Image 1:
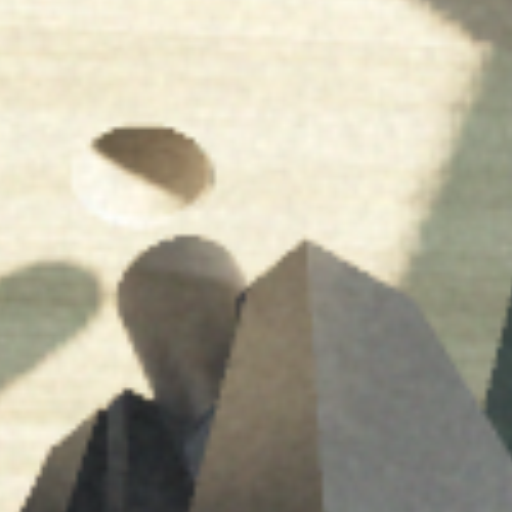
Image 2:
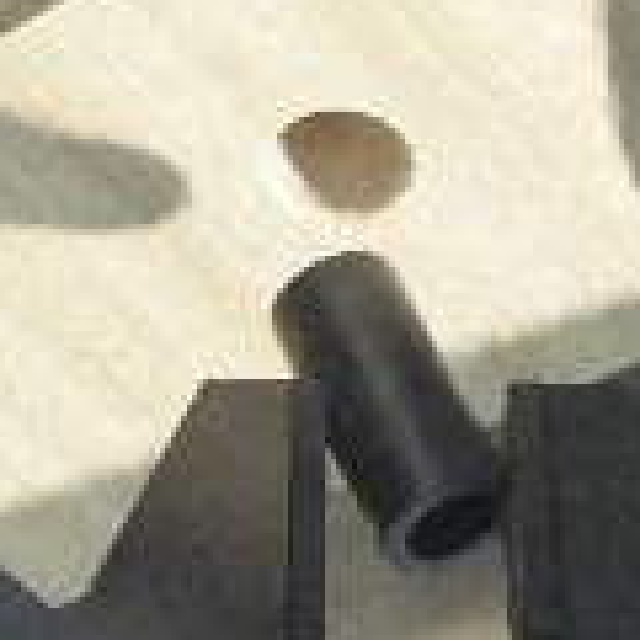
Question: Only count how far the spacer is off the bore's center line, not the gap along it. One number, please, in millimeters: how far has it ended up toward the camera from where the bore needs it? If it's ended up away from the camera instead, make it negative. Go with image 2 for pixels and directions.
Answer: -2.6 mm
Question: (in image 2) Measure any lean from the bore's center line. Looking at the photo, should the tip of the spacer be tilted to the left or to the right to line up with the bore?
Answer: To the right.
